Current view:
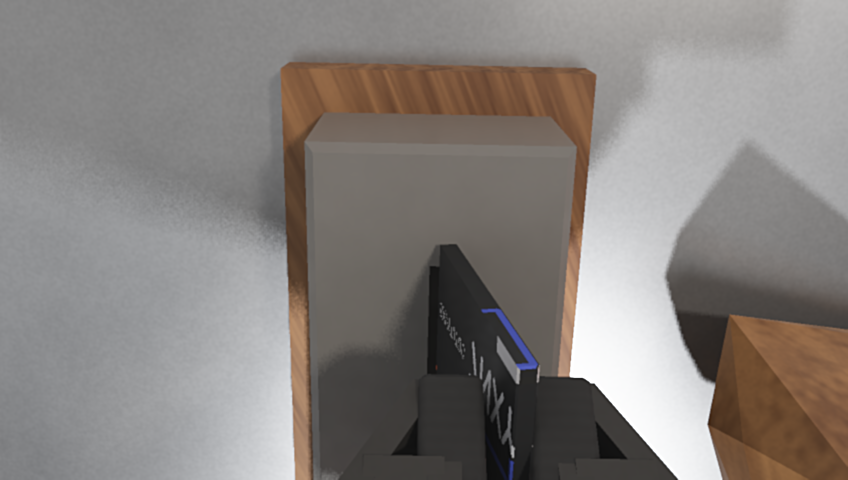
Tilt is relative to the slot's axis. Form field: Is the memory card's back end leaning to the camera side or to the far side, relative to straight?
The back end leans 2° to the far side.
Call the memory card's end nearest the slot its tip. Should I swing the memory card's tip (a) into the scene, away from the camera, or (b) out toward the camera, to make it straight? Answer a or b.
a
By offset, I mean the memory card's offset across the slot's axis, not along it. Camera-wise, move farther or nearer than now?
Farther
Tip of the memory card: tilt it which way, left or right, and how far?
11° to the right
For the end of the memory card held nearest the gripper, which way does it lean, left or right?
right
